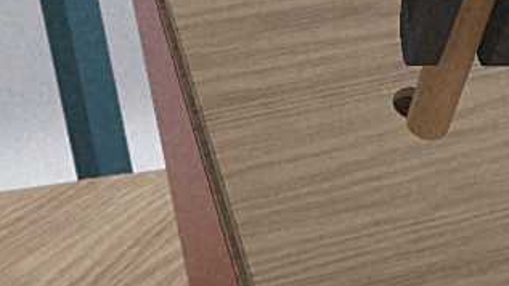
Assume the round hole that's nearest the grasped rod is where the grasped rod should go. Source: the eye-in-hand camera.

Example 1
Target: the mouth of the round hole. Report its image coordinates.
(412, 103)
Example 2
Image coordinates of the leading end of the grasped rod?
(427, 123)
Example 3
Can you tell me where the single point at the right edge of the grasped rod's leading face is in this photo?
(448, 129)
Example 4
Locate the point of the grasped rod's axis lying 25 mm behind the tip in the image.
(461, 20)
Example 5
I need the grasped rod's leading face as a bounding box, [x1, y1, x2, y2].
[406, 107, 448, 140]
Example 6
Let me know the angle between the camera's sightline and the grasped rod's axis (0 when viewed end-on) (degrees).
42°
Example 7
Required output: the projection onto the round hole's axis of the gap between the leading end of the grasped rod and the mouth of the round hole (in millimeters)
15.0 mm
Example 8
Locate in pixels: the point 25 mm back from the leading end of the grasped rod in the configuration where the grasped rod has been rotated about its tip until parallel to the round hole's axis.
(455, 30)
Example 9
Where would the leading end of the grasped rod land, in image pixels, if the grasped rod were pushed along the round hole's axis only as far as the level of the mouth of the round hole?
(413, 169)
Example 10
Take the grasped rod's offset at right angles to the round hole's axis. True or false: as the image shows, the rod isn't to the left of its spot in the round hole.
True
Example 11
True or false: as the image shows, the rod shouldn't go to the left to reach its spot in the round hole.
False
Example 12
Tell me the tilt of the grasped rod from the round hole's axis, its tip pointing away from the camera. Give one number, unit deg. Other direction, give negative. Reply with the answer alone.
-6
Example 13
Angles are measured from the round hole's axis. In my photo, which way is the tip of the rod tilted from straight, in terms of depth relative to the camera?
Toward the camera
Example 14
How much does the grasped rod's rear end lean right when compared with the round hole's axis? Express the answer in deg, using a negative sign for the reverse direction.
1
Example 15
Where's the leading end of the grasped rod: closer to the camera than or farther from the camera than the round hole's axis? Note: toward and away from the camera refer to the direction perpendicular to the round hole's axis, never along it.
closer
